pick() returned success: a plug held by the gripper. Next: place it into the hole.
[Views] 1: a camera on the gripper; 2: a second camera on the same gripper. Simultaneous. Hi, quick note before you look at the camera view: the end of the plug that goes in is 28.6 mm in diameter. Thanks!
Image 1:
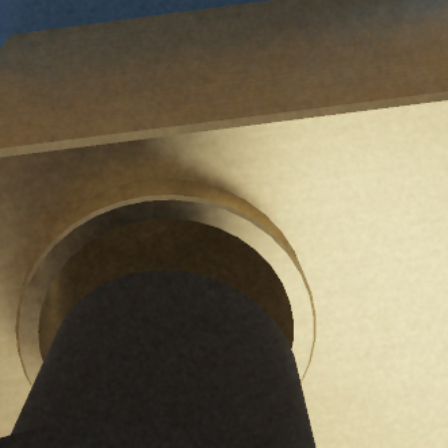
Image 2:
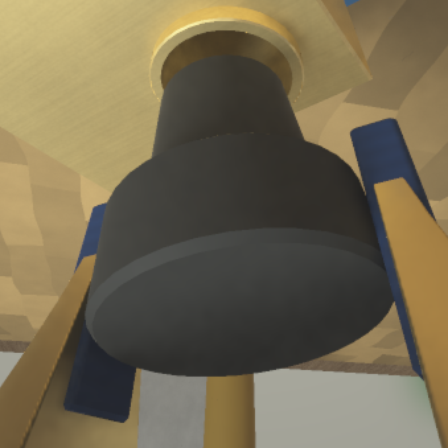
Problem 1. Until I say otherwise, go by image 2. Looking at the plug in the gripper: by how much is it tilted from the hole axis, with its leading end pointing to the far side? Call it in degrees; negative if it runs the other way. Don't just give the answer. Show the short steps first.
If it were straight, the plug would be seen about 48° from end-on
It's seen about 43° from end-on
Its rear end leans 48 - 43 = 5° to the near side, so its leading end points to the far side
Final answer: 5
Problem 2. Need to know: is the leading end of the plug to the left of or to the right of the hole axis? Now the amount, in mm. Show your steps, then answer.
Leading end at (224, 105), hole at (226, 82)
Gap along the axis ≈ 7.0 mm
Pushed straight in, it lands at (225, 82)
Its miss has a component of 1.5 px left
Scale that way ≈ 4.46 px/mm
Offset = 1.5 / 4.46 = 0.3 mm
Final answer: Left, 0.3 mm
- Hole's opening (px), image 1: (166, 335)
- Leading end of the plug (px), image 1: (171, 380)
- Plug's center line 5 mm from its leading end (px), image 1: (168, 416)
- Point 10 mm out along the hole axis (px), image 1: (171, 398)
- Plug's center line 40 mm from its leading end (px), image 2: (246, 313)
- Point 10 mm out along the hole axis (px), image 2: (225, 116)
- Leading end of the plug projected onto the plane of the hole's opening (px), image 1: (168, 337)
